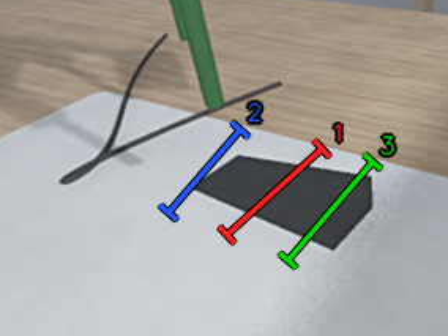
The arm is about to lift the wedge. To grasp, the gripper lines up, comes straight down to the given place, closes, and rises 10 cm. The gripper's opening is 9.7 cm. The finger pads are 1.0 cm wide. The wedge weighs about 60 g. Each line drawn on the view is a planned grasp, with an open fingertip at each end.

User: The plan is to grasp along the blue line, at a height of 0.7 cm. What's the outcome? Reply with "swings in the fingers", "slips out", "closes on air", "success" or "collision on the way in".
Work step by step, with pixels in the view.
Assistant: Open fingertips: (168, 212) and (240, 129)
Way in: clear.
Between the pads: nothing. They close 0.3 cm short of it.
Answer: closes on air
